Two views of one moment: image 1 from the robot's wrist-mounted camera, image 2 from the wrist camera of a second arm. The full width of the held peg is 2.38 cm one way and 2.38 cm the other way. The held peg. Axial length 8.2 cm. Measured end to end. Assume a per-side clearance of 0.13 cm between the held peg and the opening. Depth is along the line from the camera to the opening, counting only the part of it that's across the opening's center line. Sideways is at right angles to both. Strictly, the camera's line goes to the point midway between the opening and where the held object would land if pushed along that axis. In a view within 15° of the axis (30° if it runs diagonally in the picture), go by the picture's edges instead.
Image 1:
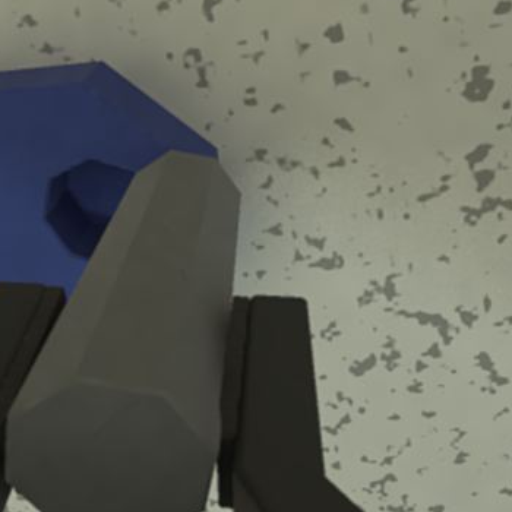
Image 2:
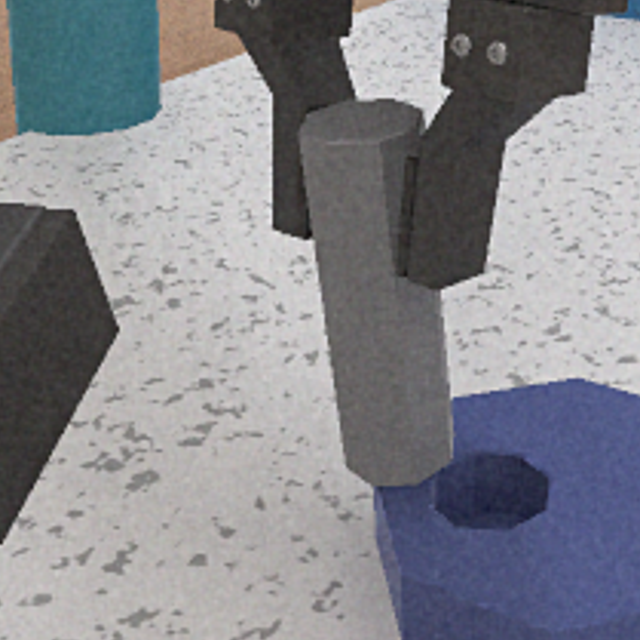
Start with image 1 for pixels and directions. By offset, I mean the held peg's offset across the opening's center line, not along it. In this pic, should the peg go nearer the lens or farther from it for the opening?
Farther

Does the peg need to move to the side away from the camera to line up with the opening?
Yes

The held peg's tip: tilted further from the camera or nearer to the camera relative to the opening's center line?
further

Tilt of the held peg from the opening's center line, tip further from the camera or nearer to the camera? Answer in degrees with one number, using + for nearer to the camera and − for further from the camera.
-5

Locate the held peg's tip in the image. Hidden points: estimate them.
(185,203)

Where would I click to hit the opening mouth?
(102,215)

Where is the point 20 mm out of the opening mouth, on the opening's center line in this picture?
(78,258)

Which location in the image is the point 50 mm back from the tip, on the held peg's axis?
(151,320)

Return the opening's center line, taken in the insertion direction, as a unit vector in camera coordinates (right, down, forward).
[0.06, -0.50, 0.86]

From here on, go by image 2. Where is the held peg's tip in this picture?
(401,452)

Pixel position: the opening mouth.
(490,488)

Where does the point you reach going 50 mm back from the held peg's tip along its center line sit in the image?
(378,260)

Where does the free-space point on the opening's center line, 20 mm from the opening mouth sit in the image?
(490,412)

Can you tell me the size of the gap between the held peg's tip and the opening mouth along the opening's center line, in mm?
4 mm

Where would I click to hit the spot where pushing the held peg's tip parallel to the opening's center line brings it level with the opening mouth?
(401,468)

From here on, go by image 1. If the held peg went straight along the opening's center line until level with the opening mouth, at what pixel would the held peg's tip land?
(188,194)
